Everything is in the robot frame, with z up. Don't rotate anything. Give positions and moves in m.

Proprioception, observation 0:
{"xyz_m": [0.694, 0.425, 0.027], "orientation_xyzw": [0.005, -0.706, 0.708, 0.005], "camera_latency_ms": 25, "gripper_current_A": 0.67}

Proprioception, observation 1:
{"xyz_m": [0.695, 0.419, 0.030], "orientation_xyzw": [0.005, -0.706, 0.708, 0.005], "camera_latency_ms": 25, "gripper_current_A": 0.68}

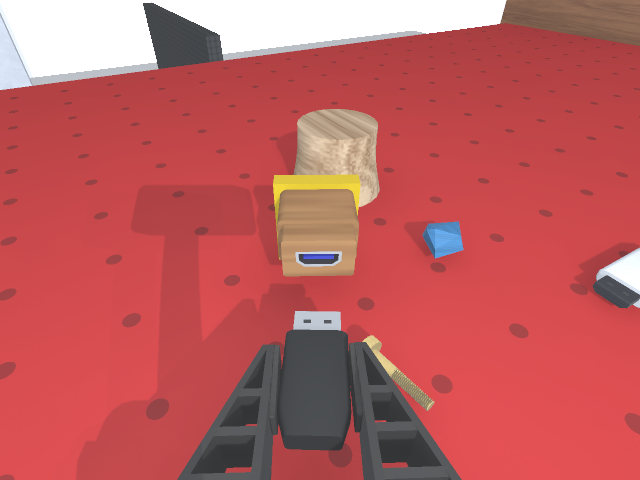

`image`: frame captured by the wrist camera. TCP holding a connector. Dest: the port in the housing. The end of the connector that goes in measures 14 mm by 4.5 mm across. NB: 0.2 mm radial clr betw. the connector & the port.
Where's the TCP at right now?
[0.695, 0.419, 0.030]
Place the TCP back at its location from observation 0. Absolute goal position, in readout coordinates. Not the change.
[0.694, 0.425, 0.027]
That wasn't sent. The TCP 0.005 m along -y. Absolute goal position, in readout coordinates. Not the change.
[0.695, 0.414, 0.030]
